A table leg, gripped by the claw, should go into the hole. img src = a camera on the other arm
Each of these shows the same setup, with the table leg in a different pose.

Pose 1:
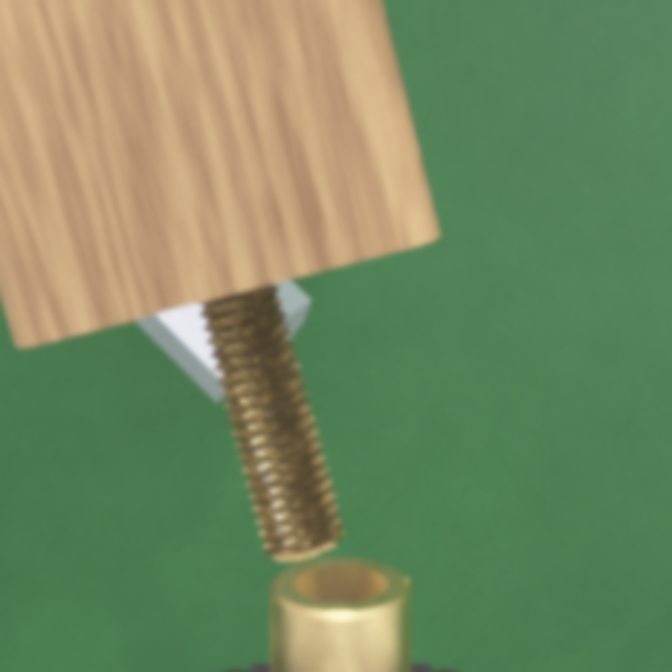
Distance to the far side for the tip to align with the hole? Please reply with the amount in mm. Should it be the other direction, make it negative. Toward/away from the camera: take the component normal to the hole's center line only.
+2.5
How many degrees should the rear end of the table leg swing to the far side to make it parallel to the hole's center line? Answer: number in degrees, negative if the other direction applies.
-4
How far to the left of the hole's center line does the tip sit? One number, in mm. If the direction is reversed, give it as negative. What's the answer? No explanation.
+2.5
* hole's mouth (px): [340, 583]
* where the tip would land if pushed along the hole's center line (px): [306, 598]
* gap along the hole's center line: 4.1 mm

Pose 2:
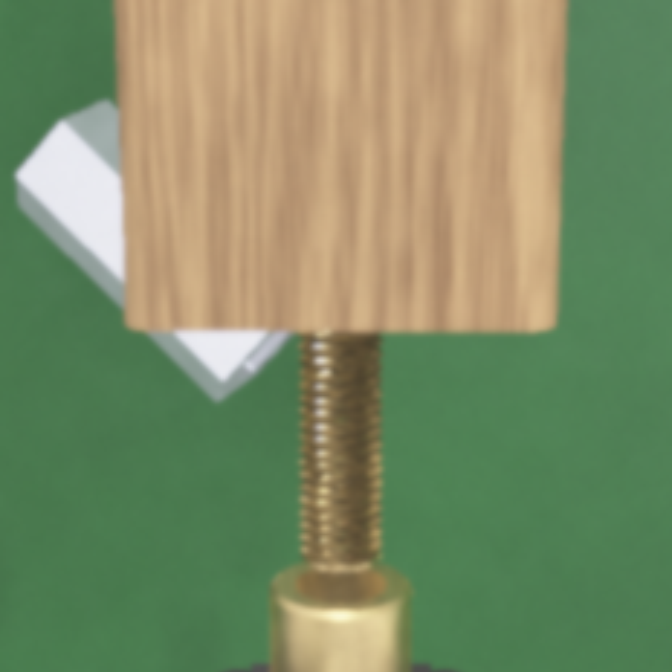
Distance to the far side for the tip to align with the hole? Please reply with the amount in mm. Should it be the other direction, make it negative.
0.0
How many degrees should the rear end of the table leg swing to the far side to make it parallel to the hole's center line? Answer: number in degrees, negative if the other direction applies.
0
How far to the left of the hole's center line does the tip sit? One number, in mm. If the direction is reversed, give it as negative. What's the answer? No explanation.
0.0
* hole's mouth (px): [340, 583]
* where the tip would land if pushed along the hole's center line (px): [340, 583]
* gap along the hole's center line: 2.1 mm

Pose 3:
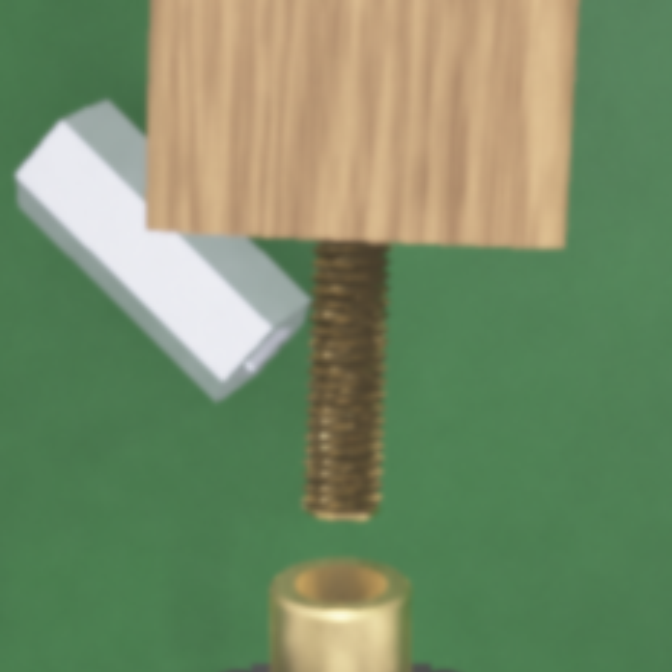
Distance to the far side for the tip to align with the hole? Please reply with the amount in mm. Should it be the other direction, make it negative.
-1.6
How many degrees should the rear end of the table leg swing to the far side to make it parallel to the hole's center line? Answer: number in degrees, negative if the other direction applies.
-8
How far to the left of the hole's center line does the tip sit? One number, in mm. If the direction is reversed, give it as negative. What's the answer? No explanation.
0.0
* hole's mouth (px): [340, 583]
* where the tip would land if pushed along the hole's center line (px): [341, 574]
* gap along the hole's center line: 5.1 mm

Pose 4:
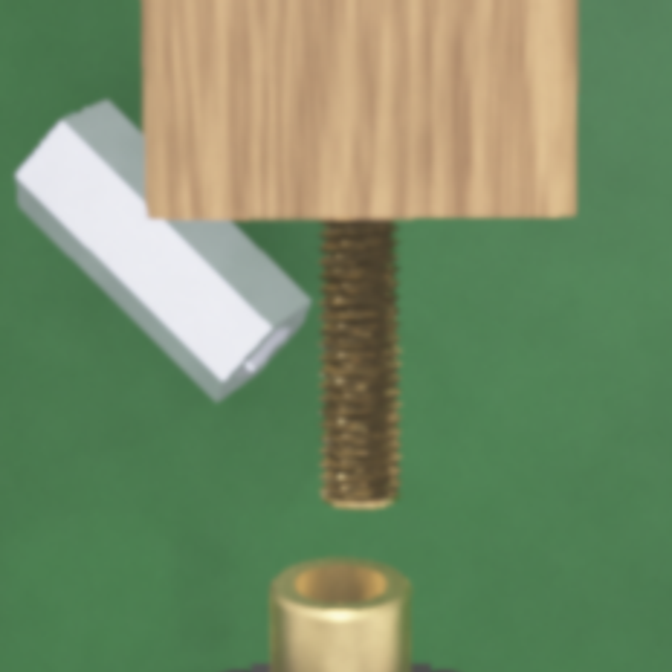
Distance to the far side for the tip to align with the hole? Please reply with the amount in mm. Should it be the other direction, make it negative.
+0.3
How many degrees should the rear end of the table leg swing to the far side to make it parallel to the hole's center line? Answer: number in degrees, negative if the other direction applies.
-8
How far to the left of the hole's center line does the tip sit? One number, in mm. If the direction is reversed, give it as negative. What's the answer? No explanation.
-1.4
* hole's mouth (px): [340, 583]
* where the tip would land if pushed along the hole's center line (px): [360, 585]
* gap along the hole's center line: 6.8 mm

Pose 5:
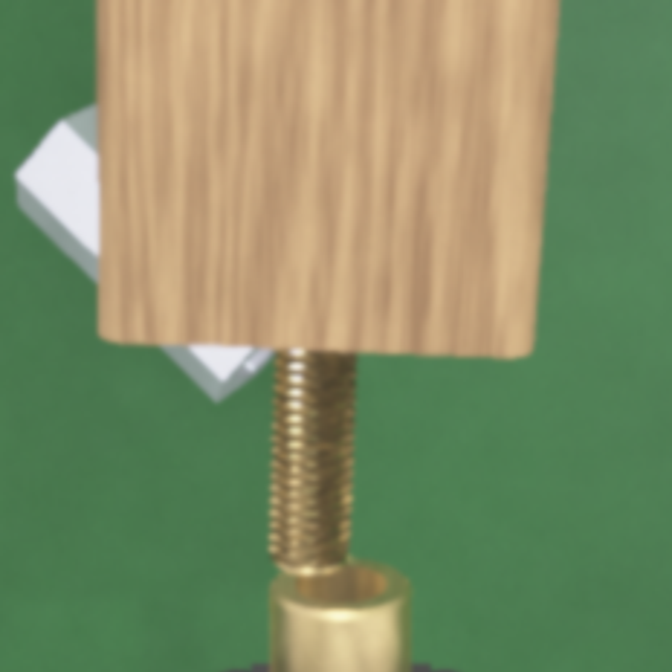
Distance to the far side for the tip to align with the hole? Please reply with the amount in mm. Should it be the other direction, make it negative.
0.0
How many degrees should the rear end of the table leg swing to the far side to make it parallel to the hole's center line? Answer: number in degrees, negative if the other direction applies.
+3
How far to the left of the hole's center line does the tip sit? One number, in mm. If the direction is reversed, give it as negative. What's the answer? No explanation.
+2.3
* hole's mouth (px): [340, 583]
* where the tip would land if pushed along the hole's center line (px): [309, 583]
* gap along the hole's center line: 2.0 mm

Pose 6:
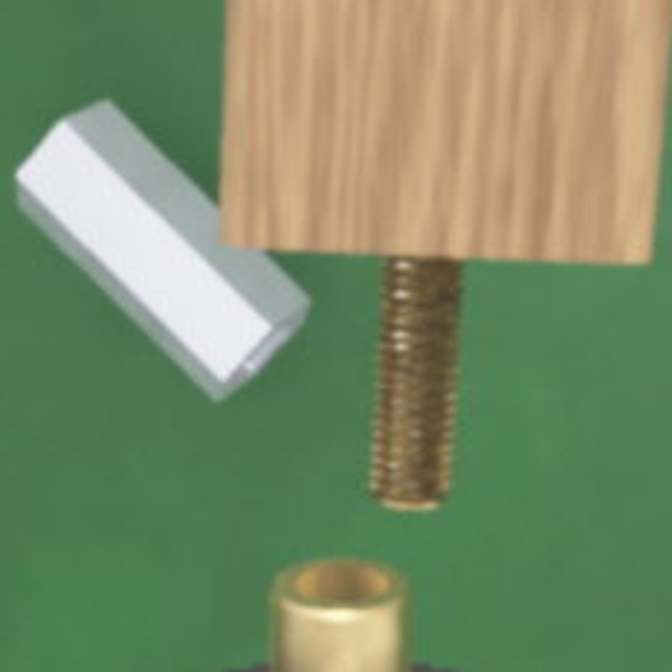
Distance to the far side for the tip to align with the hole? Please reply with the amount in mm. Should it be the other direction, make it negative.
-1.5
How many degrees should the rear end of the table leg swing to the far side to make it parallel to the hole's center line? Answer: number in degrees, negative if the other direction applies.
0
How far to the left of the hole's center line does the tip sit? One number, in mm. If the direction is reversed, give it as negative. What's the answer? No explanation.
-5.0
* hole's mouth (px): [340, 583]
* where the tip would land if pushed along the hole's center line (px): [407, 575]
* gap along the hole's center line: 6.4 mm

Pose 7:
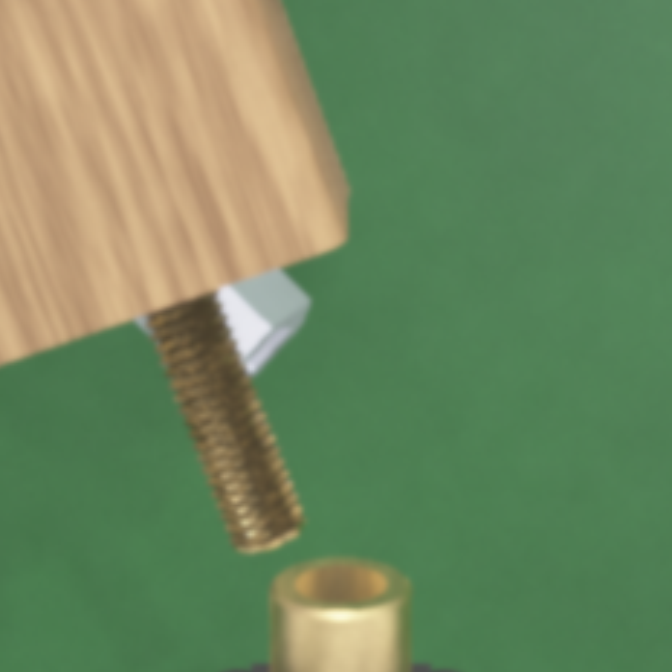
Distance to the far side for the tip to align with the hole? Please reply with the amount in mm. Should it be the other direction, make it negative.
-2.4
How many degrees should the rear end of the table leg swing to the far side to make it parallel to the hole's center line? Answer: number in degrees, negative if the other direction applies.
-3
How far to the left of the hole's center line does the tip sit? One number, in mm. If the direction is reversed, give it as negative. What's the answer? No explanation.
+5.2
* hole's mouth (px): [340, 583]
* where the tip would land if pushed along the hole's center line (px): [270, 571]
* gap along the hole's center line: 2.8 mm

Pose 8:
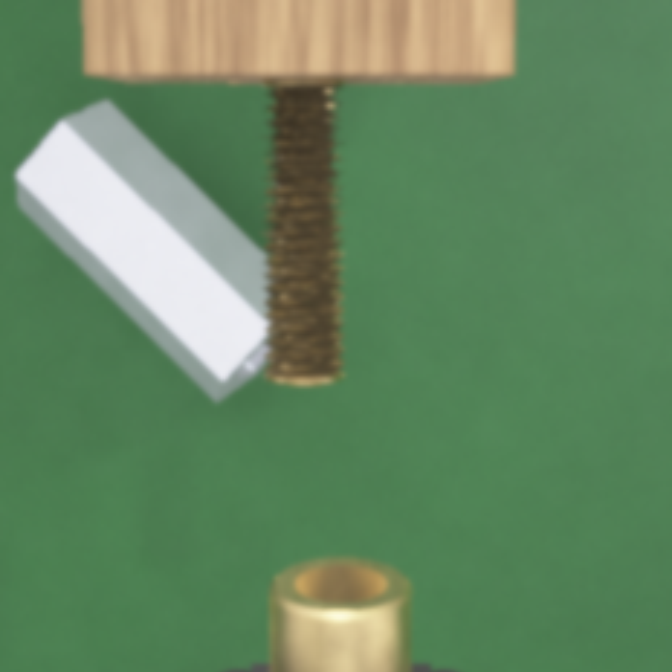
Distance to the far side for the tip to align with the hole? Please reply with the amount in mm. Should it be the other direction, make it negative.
-2.7
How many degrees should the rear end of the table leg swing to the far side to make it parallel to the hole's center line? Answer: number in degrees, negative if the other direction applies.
-9
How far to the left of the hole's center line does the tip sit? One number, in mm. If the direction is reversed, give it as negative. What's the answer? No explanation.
+2.6
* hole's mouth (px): [340, 583]
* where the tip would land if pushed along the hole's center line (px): [305, 569]
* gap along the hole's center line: 15.0 mm
